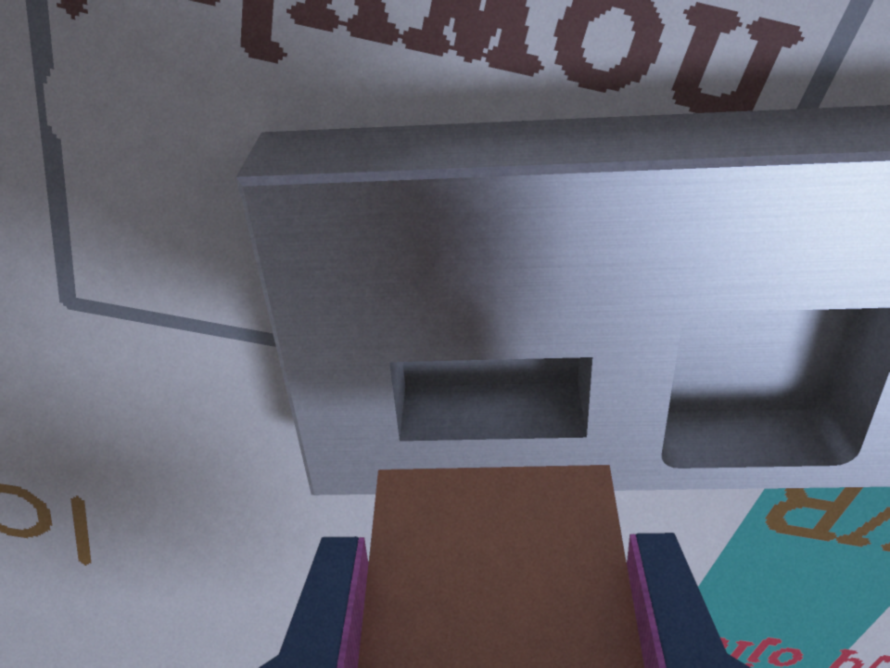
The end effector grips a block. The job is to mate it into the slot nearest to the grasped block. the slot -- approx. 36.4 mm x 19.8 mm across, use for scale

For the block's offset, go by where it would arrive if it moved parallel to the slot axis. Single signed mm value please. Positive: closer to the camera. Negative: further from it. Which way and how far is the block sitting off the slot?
1
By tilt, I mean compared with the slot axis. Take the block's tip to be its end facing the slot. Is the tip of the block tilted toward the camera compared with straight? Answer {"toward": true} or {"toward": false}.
{"toward": true}
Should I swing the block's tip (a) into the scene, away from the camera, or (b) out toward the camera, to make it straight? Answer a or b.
a
